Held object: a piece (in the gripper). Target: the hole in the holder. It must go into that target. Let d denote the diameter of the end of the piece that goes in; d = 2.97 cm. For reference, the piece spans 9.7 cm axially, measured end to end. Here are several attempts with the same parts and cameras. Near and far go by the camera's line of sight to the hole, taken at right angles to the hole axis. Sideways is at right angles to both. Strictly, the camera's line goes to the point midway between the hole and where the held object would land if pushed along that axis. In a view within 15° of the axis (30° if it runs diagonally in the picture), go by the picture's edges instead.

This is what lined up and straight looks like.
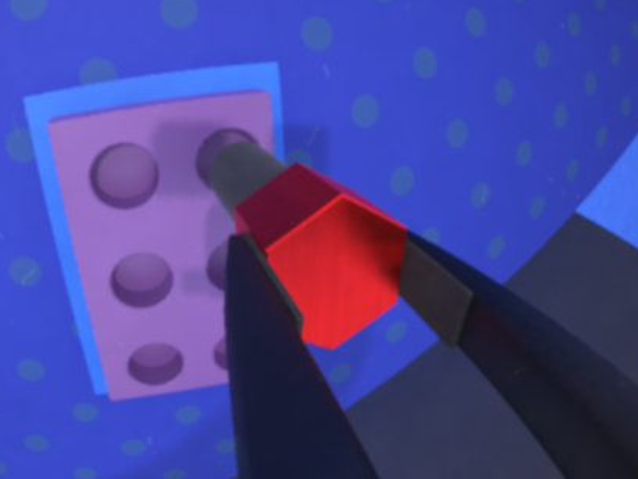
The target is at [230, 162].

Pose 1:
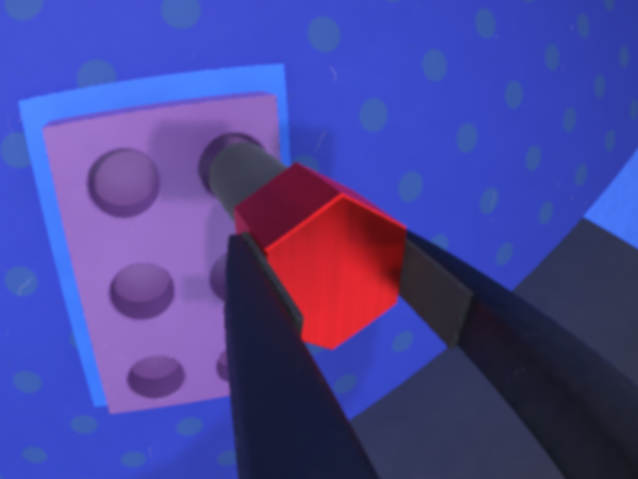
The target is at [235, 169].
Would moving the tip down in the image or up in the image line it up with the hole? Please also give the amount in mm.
0 mm

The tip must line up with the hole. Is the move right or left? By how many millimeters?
1 mm left

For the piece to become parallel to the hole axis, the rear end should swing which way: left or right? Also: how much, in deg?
0°
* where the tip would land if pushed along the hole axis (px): [236, 169]
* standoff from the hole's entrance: 10 mm

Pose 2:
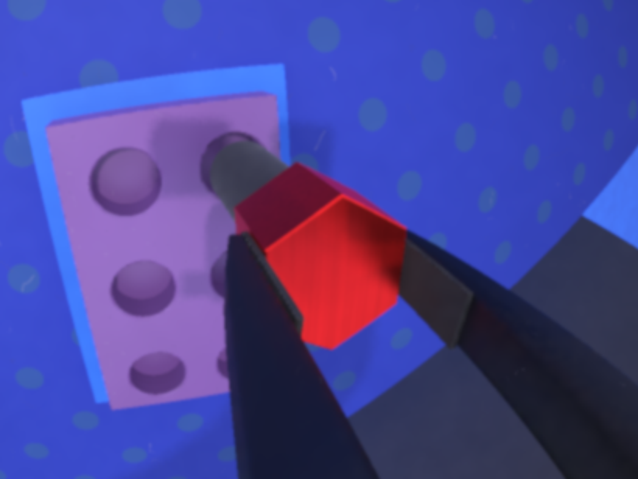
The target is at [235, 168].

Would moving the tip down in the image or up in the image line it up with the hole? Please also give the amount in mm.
1 mm down

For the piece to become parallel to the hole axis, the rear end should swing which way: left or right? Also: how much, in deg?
0°
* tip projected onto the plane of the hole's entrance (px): [235, 166]
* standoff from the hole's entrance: 13 mm

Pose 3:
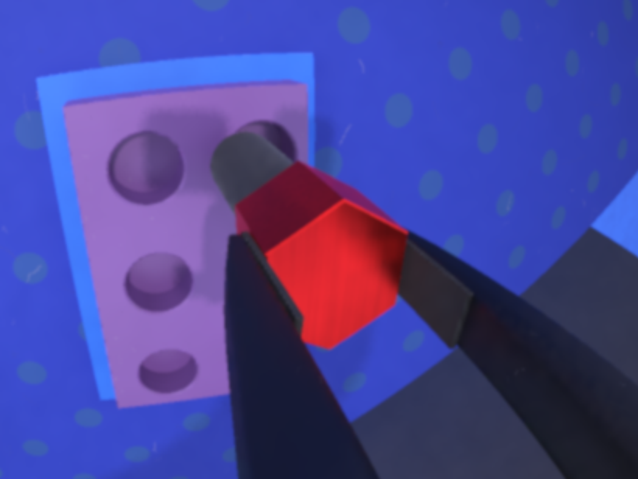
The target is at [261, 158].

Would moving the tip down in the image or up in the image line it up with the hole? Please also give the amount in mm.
3 mm up

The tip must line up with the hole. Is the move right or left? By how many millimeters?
9 mm right

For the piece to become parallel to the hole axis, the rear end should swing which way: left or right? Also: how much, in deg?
0°
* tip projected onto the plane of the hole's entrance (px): [242, 163]
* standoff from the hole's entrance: 2 mm

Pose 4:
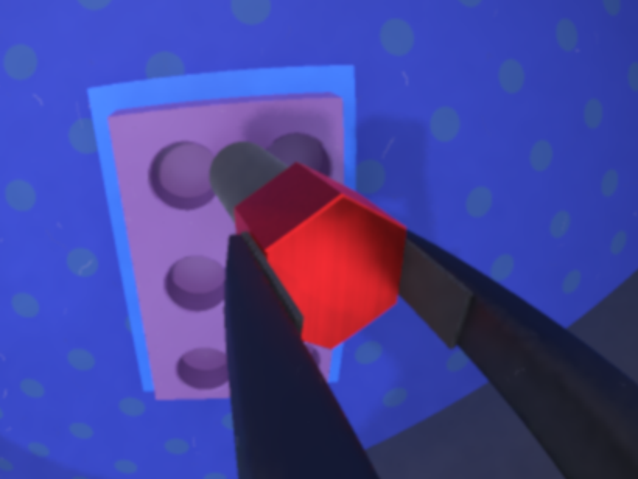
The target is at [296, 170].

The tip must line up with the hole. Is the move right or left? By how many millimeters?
24 mm right

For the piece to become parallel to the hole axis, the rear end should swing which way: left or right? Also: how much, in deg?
11° left
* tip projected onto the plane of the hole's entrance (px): [241, 170]
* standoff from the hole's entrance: 7 mm

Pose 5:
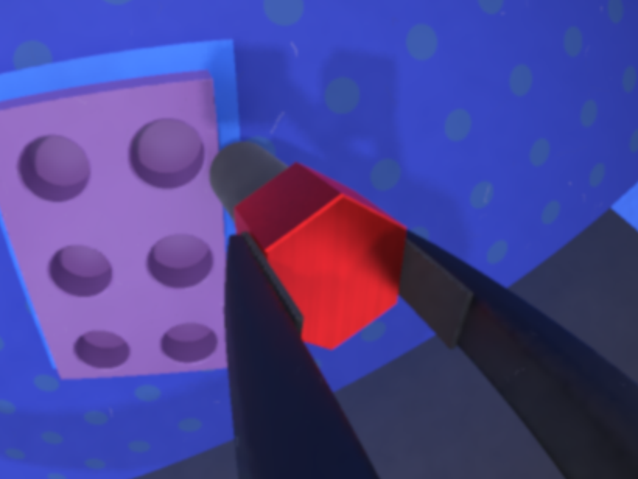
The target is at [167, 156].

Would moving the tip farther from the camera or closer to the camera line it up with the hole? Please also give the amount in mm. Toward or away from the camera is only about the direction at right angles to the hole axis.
15 mm closer

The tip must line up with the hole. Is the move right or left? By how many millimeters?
30 mm left

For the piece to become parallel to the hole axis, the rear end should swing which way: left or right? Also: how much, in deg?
7° left
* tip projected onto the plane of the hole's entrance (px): [240, 171]
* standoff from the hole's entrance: 3 mm

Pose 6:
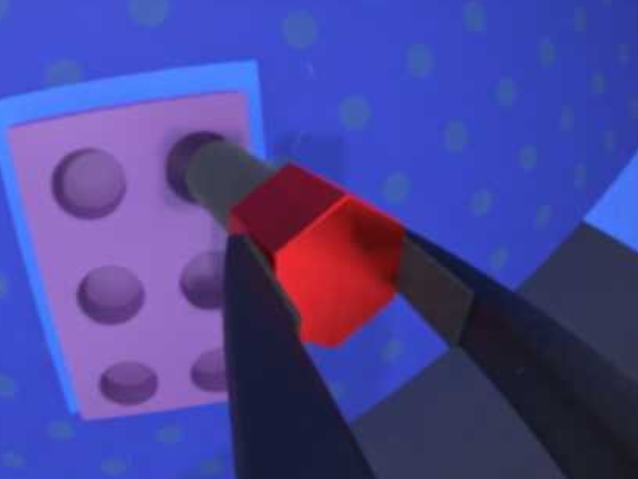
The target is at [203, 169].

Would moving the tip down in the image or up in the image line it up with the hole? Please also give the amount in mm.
0 mm

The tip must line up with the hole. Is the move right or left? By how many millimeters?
6 mm left

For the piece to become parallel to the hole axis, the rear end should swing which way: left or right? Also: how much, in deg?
8° left
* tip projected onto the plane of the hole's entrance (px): [216, 170]
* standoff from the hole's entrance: 6 mm
